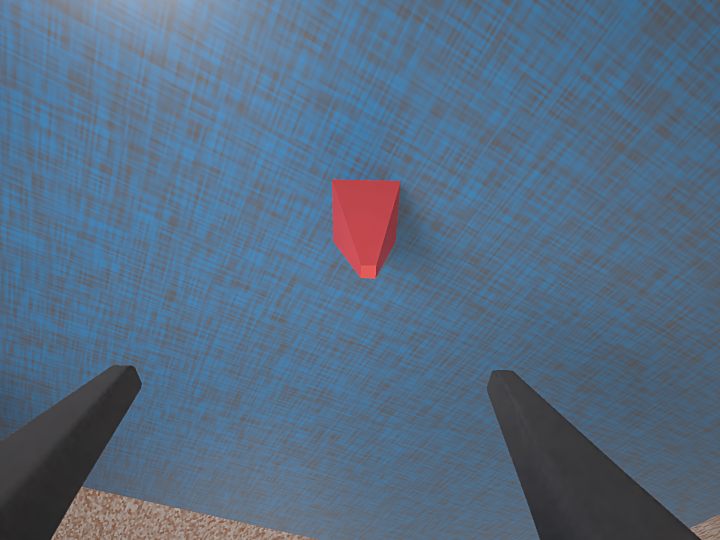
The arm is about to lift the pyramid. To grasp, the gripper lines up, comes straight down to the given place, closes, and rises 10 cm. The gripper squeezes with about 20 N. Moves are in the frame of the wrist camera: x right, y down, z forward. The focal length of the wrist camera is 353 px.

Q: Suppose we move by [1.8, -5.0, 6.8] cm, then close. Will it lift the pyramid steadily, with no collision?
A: No.

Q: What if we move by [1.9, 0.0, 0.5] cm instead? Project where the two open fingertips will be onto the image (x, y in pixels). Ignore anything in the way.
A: [216, 370] and [547, 374]

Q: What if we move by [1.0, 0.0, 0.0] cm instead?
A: [175, 375] and [525, 380]
